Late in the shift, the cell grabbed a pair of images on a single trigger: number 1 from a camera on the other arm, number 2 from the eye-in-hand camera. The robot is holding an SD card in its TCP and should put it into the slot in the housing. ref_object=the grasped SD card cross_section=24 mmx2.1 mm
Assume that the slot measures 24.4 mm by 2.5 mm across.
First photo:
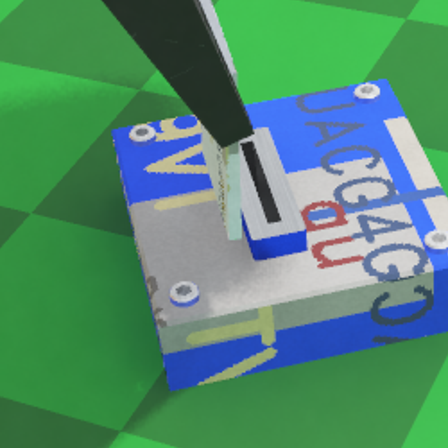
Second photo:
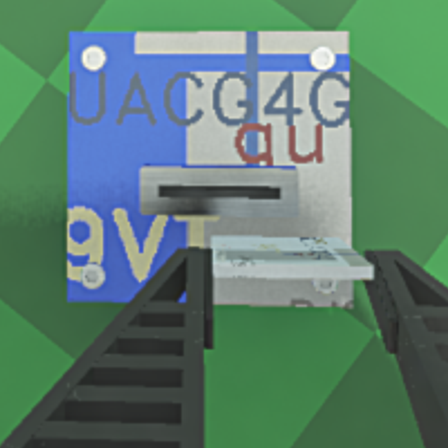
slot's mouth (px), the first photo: (260, 180)
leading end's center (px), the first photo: (221, 194)
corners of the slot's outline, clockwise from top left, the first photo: (239, 143), (252, 140), (281, 221), (267, 223)
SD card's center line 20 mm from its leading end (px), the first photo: (217, 95)
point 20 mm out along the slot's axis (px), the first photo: (249, 85)
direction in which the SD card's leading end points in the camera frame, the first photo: [-0.03, 0.72, 0.70]
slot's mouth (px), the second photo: (219, 192)
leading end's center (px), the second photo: (275, 242)
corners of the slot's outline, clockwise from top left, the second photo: (157, 185), (280, 186), (281, 199), (157, 197)
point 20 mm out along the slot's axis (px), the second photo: (217, 209)
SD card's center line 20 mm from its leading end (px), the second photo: (285, 259)
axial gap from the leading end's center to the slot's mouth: 6.8 mm
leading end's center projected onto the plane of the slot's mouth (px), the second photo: (273, 235)
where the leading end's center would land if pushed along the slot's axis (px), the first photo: (225, 226)
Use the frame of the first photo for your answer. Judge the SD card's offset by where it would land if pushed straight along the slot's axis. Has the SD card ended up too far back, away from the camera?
No
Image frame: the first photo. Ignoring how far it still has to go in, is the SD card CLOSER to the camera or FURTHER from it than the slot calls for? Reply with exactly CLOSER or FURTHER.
CLOSER
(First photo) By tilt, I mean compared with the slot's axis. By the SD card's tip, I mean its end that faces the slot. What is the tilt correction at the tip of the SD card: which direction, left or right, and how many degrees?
Right, 4°
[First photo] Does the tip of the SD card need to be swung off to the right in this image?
Yes.
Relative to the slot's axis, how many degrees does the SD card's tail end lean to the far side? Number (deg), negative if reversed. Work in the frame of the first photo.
-1
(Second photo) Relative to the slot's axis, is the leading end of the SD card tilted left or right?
left
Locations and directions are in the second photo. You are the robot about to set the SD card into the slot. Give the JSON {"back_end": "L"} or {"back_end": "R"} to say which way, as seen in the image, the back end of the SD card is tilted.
{"back_end": "R"}
